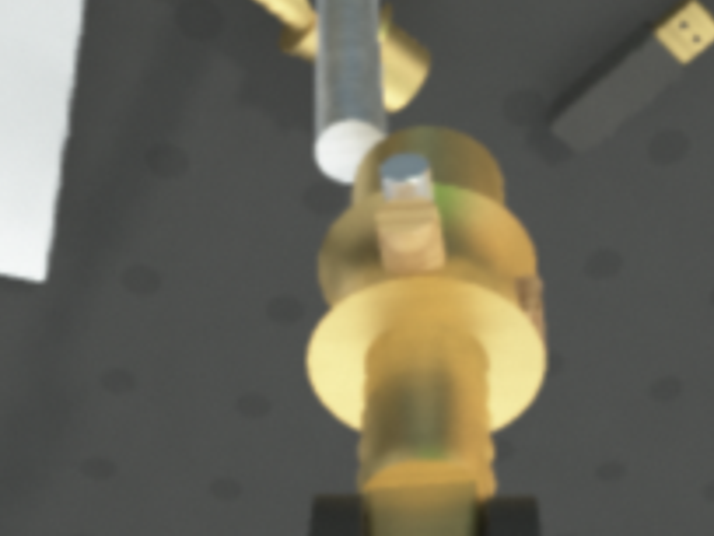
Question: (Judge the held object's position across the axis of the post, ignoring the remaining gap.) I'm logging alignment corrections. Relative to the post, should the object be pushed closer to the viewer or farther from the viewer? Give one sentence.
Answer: It should be pushed closer to the viewer.

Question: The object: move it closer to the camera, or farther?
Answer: Closer

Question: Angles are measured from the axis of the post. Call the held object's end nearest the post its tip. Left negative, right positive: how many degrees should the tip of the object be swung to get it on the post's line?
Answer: -4°

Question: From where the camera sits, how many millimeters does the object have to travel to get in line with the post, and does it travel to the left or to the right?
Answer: 8 mm, to the left

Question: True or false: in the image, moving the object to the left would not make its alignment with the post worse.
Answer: True
